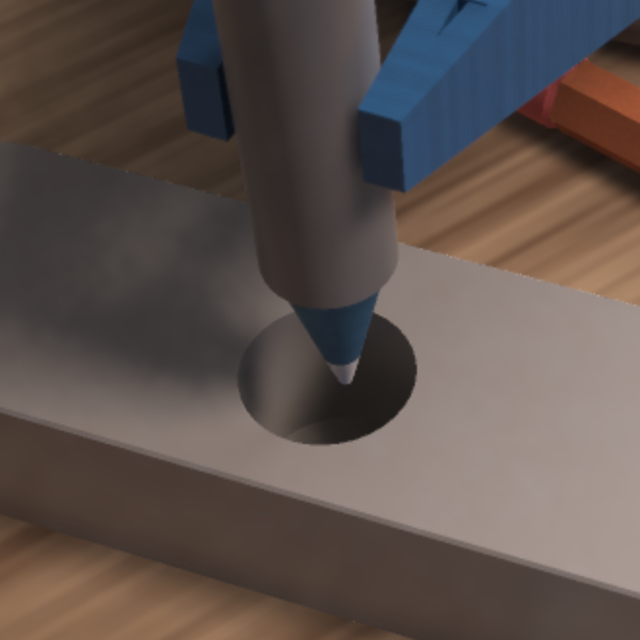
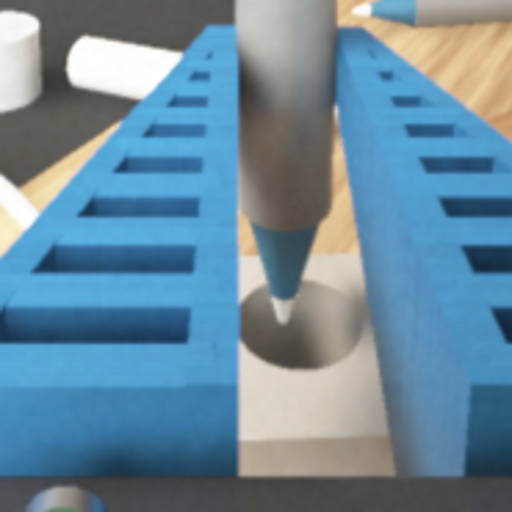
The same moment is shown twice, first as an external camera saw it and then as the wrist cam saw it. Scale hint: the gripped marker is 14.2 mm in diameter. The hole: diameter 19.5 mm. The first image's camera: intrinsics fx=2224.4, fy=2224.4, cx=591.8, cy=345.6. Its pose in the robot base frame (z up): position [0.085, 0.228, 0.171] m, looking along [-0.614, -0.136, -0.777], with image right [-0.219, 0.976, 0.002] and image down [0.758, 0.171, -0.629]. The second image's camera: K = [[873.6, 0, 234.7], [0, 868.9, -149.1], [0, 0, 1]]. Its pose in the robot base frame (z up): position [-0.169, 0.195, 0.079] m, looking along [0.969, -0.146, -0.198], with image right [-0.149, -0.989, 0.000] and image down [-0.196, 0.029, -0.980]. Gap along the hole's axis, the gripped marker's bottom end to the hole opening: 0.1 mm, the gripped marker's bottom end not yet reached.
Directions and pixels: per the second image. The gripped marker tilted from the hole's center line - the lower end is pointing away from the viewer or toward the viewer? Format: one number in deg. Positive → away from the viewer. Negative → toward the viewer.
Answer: 0
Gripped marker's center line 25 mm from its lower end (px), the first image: (324, 224)
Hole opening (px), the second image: (298, 321)
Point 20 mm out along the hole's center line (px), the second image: (300, 204)
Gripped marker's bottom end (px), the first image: (345, 379)
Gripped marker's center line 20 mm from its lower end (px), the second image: (284, 203)
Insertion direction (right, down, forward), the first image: [0.00, 0.63, 0.78]
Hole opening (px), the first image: (327, 373)
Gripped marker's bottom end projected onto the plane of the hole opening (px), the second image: (283, 320)
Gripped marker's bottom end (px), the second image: (283, 319)
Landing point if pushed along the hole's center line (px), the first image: (345, 380)
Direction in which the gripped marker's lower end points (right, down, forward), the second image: [0.00, 0.98, 0.20]
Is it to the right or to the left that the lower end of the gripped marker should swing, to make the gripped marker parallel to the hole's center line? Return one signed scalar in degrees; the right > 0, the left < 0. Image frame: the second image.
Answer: 0
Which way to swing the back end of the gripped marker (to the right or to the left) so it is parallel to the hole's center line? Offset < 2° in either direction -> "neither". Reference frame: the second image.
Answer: neither
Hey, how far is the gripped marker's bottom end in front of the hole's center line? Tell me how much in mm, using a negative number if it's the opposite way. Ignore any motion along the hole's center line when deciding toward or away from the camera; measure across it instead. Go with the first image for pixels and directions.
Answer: +1
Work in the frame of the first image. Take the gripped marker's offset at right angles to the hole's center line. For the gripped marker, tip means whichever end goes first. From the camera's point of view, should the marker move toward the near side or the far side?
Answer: Toward the far side.
